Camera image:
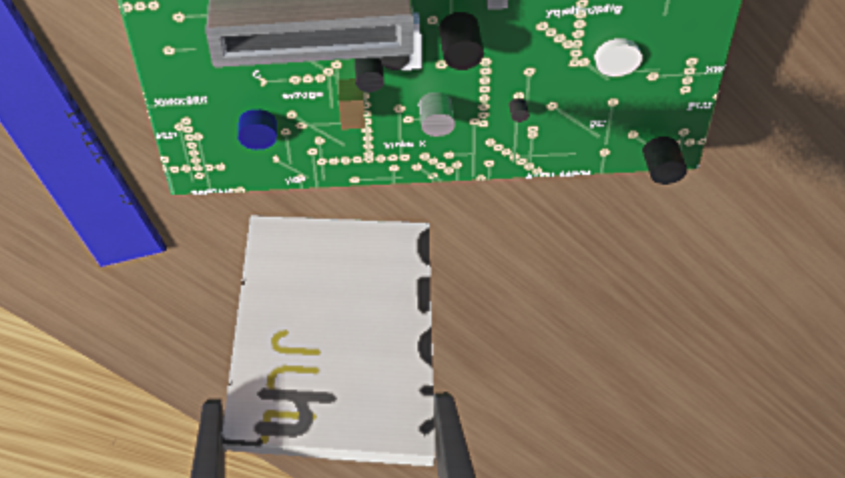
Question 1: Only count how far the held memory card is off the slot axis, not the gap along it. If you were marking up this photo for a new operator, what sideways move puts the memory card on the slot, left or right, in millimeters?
Left, 3.4 mm
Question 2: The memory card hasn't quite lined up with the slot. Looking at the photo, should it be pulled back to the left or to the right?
It should be pulled back to the left.
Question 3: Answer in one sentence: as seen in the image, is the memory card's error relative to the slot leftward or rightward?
Its error is rightward.
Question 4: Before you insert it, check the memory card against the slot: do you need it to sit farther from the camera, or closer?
Closer
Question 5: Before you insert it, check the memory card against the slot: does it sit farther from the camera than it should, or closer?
Farther
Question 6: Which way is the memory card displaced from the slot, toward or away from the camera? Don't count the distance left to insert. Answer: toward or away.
away
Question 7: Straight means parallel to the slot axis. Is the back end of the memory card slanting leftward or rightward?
It slants leftward.
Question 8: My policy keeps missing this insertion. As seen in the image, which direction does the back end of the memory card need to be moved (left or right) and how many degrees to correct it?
Right, 4 degrees
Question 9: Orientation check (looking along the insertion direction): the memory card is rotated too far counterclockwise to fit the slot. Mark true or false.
False
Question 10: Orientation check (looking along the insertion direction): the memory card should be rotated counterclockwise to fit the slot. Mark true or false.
True
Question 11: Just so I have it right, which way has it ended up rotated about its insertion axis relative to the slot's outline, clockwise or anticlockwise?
Clockwise
